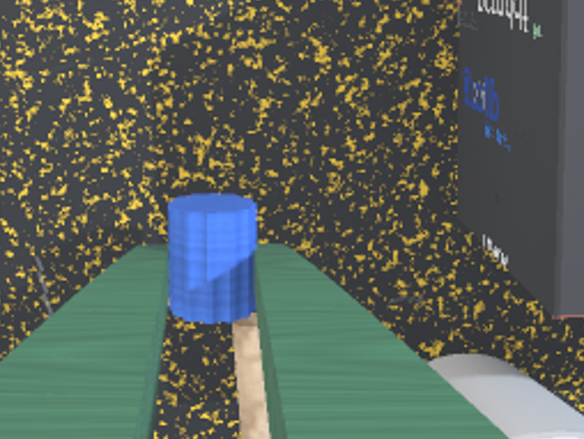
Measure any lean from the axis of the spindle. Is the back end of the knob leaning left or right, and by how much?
Right, 5°
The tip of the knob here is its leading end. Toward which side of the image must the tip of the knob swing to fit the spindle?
Right
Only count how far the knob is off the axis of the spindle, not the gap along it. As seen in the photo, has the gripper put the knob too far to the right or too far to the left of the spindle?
It has put it too far to the left.
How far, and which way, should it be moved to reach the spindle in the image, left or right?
6.5 mm right
